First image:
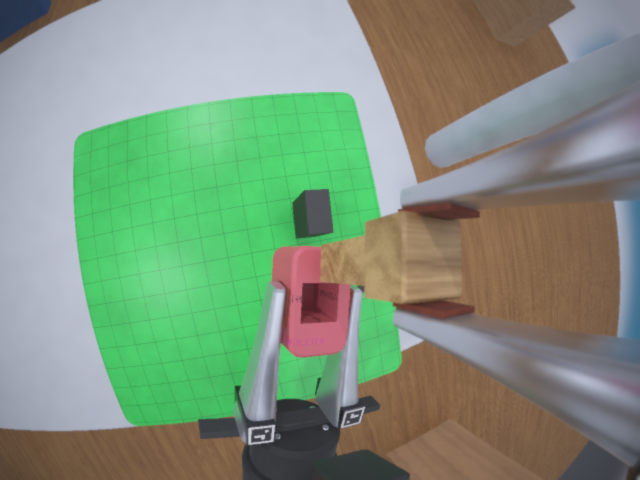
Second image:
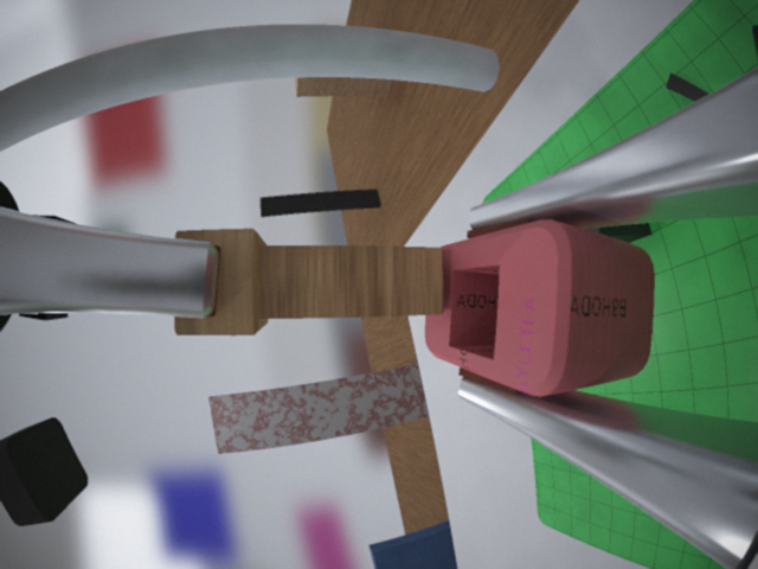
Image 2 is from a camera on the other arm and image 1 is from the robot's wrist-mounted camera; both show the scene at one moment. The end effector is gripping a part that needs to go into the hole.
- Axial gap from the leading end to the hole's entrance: 1 mm
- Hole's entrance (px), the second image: (472, 310)
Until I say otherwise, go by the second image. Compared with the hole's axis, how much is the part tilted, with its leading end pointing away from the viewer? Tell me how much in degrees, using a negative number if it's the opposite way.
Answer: -4
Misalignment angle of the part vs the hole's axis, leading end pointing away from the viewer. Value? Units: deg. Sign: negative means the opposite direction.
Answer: -4
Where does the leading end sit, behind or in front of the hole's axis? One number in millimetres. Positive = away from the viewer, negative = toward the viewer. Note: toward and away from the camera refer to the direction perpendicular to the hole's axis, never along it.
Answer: 21
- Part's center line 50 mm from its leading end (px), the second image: (259, 283)
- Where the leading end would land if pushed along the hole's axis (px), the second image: (436, 282)
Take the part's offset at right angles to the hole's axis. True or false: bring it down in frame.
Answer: True
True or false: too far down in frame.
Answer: False
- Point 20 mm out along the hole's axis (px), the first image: (339, 310)
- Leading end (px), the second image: (432, 281)
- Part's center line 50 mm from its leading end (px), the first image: (395, 260)
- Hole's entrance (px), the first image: (320, 303)
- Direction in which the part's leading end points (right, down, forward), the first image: [-0.35, 0.09, 0.93]
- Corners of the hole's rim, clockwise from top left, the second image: (453, 270), (499, 264), (493, 360), (448, 346)
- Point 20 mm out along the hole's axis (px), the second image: (395, 306)
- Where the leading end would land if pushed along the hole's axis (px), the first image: (335, 263)
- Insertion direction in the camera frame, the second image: [0.96, 0.06, 0.27]
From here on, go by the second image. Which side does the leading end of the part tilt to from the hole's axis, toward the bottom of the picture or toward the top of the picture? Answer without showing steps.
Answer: Up
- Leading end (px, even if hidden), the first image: (336, 263)
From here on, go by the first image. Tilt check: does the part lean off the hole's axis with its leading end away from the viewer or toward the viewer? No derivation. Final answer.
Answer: Away
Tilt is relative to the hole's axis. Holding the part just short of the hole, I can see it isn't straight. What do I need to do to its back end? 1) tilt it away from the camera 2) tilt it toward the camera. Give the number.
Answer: 1
